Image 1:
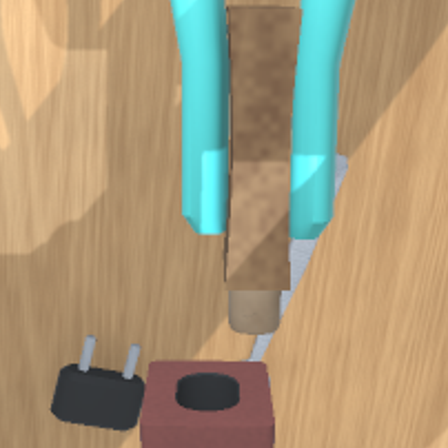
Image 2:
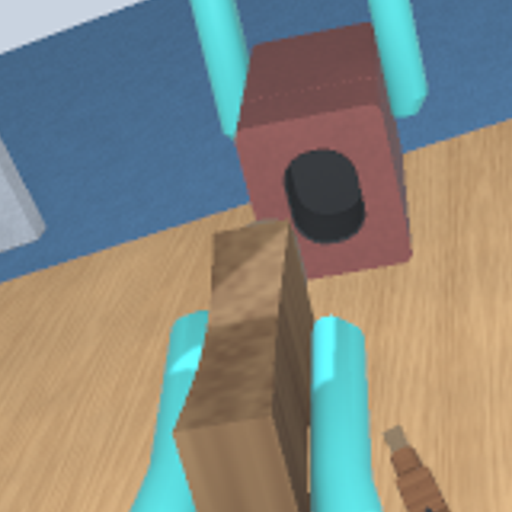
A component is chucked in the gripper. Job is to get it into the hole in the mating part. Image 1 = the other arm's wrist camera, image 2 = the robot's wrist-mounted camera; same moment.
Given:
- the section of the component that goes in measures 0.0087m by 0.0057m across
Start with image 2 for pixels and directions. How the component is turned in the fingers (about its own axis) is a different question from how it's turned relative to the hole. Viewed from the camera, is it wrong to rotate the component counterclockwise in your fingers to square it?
Yes
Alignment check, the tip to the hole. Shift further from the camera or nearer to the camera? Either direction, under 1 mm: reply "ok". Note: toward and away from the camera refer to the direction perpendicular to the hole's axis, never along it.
nearer
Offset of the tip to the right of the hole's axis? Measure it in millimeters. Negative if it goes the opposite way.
-4.6
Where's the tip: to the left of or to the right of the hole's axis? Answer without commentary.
left
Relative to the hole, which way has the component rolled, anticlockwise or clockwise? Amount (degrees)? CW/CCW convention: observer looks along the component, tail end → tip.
0.0 degrees
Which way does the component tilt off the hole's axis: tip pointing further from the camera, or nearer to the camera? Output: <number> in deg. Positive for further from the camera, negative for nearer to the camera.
-0.1
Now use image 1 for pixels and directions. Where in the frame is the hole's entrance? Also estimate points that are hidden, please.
(207, 391)
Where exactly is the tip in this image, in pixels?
(253, 321)
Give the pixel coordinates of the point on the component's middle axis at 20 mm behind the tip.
(258, 142)
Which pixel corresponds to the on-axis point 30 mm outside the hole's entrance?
(209, 126)
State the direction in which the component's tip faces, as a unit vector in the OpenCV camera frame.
[-0.01, 0.93, 0.36]
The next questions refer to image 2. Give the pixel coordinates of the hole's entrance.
(324, 197)
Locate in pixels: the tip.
(271, 258)
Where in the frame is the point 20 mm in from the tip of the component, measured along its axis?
(258, 387)
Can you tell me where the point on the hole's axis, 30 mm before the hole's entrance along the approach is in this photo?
(319, 378)
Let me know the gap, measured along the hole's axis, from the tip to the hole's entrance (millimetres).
8.1
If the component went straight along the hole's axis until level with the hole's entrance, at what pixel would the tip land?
(276, 217)
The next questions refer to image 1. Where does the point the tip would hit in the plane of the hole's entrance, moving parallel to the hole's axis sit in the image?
(251, 386)
